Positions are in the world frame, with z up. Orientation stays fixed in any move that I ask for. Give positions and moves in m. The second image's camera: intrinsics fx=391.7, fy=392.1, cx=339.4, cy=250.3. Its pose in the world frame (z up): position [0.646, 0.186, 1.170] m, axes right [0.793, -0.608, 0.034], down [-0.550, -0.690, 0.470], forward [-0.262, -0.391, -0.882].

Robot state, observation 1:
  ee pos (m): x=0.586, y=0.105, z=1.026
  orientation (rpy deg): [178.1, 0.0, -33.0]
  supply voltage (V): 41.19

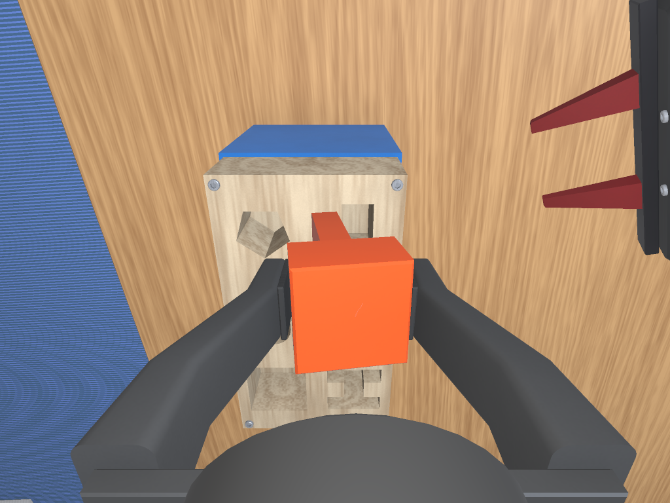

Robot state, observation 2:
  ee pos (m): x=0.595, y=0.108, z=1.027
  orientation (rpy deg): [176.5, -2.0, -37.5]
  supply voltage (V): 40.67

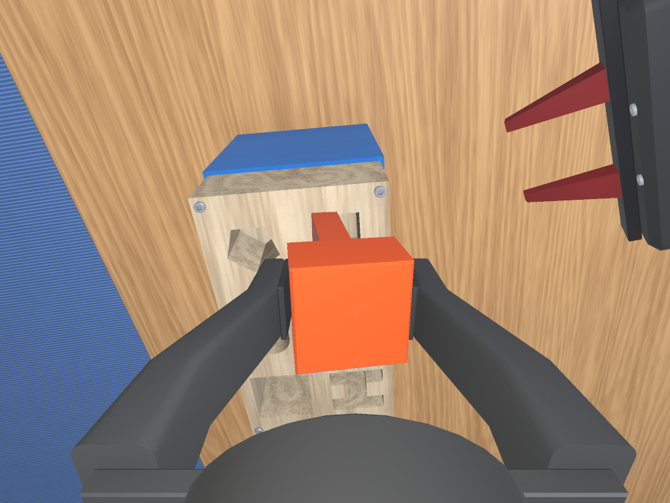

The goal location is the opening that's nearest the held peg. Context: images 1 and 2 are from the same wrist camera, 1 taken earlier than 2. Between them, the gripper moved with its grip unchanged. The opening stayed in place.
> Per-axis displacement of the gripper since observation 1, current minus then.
x=0.009, y=0.003, z=0.001
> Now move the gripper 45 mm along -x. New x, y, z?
x=0.550, y=0.108, z=1.027
